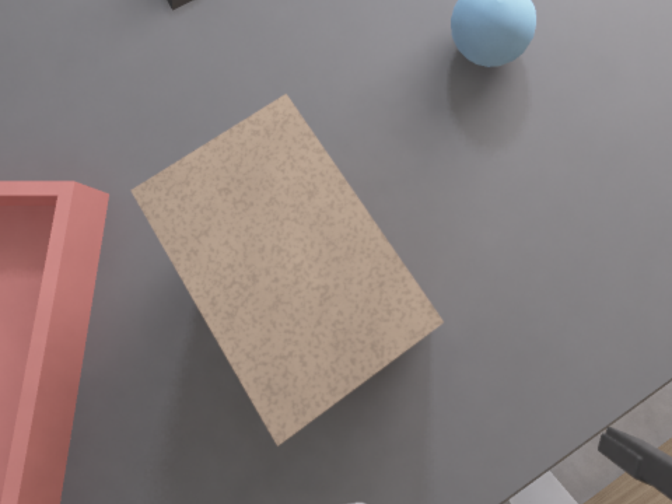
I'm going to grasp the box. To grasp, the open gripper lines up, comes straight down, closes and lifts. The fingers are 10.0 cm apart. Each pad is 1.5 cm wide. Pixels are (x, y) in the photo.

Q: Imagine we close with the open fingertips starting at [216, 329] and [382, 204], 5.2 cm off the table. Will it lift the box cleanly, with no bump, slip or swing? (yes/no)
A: yes
